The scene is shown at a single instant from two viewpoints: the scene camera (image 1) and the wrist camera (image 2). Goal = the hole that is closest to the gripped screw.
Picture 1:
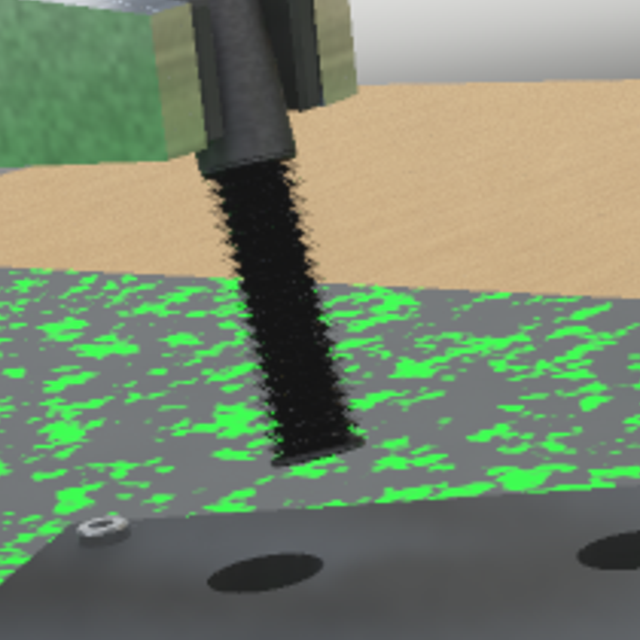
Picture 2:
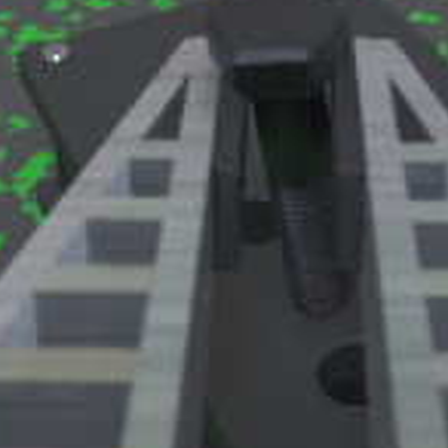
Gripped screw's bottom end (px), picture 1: (319, 456)
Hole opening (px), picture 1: (265, 572)
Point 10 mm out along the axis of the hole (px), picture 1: (246, 452)
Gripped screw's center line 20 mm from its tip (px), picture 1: (259, 207)
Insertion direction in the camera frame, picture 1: [0.12, 0.97, 0.23]
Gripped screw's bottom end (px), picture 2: (322, 291)
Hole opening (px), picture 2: (355, 374)
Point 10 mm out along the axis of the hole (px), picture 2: (354, 310)
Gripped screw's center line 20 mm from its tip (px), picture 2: (303, 180)
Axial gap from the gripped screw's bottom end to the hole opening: 9 mm
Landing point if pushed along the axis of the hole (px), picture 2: (324, 347)
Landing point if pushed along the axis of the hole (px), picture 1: (335, 563)
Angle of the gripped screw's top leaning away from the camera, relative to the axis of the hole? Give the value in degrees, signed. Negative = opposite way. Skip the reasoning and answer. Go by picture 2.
-11.1
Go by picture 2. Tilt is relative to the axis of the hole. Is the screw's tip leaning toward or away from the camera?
It's leaning away from the camera.
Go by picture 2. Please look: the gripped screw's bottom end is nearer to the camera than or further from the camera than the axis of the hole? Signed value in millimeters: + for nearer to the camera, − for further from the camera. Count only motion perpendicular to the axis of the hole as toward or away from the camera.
-4
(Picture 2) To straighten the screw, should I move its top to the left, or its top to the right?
Top to the right
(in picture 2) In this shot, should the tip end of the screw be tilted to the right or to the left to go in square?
It should be tilted to the left.
